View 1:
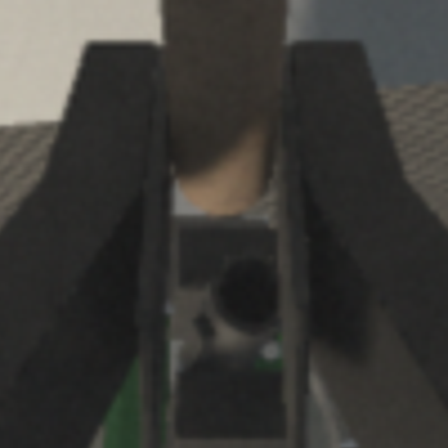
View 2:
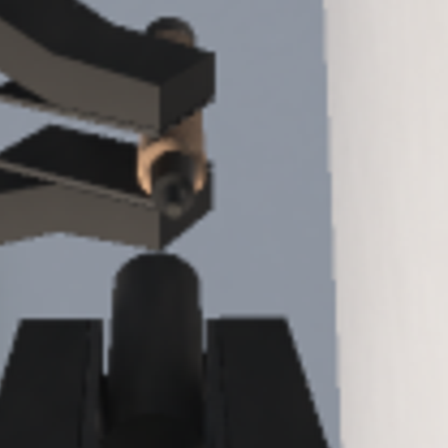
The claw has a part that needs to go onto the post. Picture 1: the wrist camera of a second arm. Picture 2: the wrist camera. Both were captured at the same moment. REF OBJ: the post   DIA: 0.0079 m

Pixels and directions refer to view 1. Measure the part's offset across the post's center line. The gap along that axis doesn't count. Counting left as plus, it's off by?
-4.0 mm

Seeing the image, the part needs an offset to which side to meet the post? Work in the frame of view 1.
The left

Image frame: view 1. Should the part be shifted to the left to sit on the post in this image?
Yes

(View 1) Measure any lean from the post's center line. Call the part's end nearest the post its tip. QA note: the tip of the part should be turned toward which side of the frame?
Left

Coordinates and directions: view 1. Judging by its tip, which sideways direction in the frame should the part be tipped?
Left

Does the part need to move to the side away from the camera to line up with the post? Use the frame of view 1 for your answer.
Yes

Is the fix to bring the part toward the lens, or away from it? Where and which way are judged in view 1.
Away from the lens, 2.5 mm.

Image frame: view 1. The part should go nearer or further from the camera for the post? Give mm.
Further, 2.5 mm.
